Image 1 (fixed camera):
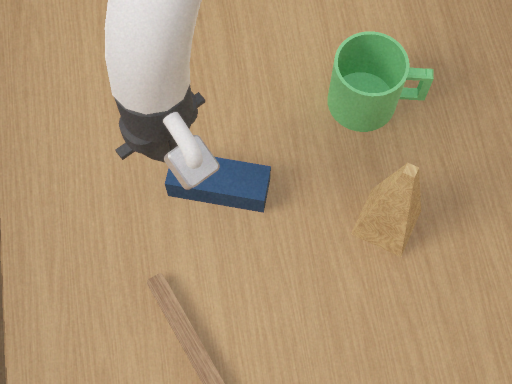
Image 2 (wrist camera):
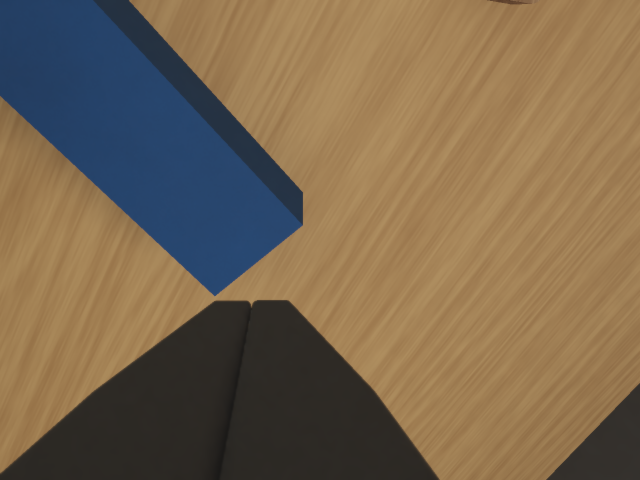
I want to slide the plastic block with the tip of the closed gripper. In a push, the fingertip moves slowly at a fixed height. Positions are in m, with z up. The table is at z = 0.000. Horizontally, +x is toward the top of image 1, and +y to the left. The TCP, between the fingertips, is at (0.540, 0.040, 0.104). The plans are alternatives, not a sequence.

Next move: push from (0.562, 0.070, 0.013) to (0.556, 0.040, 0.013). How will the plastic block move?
It slides along with almost no turn.

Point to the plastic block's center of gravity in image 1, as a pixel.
(218, 181)

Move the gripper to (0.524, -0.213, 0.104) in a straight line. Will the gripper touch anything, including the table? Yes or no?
Yes

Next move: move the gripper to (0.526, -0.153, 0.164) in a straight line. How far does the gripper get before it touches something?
All the way

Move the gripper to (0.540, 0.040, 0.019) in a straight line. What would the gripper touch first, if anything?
The plastic block
